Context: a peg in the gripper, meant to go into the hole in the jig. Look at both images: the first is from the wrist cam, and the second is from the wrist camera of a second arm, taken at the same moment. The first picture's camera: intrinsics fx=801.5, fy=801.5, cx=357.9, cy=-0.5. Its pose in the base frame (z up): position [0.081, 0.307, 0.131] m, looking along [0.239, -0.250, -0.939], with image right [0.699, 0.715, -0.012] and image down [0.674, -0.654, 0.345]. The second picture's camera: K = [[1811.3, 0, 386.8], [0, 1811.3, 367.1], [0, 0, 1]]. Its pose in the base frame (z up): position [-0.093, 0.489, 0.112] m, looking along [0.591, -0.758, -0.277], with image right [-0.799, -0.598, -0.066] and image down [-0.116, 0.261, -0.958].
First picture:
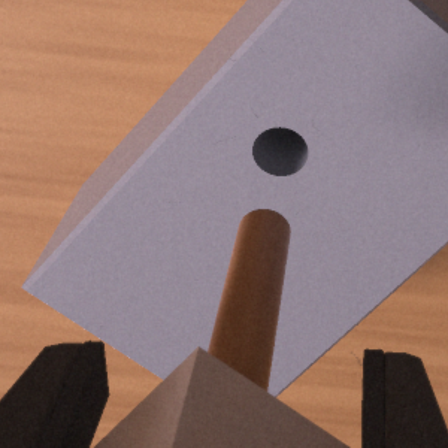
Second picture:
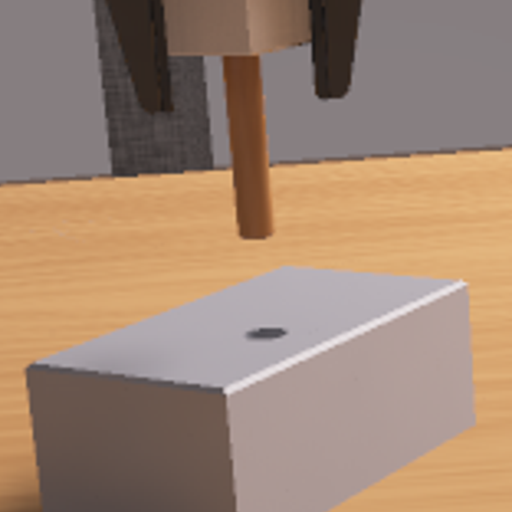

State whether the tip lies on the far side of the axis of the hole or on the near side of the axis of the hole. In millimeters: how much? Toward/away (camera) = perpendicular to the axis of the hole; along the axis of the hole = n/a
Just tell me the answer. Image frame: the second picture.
Far side, 0.3 mm

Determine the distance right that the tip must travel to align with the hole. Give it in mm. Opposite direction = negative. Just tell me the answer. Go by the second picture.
0.0

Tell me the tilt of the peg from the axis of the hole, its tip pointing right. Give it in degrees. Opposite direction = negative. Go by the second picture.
0.0
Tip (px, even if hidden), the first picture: (265, 228)
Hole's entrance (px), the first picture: (280, 152)
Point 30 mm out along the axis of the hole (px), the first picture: (252, 294)
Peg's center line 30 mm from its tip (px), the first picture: (224, 433)
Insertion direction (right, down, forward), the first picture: [0.01, -0.35, 0.94]
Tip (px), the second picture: (256, 236)
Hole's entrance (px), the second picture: (265, 334)
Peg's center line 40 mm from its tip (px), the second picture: (236, 6)
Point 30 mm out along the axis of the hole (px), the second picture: (250, 167)
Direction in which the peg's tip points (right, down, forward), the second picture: [0.07, 0.96, 0.28]
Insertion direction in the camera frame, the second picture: [0.07, 0.96, 0.28]
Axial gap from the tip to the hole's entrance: 17.7 mm
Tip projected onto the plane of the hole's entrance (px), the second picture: (265, 333)
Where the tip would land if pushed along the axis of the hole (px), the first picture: (279, 153)
